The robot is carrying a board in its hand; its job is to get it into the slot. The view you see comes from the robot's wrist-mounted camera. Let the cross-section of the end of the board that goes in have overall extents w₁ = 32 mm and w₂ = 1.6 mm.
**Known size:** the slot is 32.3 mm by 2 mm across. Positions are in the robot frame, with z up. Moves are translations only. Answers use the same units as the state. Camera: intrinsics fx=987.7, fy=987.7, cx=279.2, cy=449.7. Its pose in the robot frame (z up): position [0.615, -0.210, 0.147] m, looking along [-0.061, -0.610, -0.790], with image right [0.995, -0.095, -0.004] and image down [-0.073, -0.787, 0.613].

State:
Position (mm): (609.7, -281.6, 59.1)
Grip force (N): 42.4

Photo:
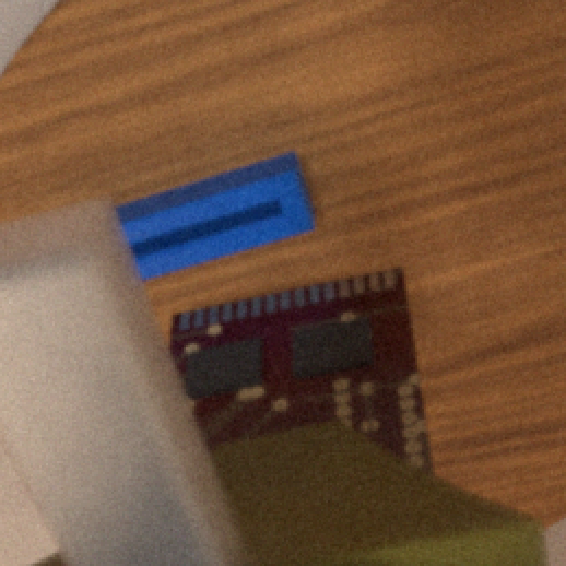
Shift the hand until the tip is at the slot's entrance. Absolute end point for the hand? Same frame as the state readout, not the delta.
(594.3, -273.1, 58.4)

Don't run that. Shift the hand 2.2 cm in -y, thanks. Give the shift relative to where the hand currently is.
(0.0, -22.0, 0.0)
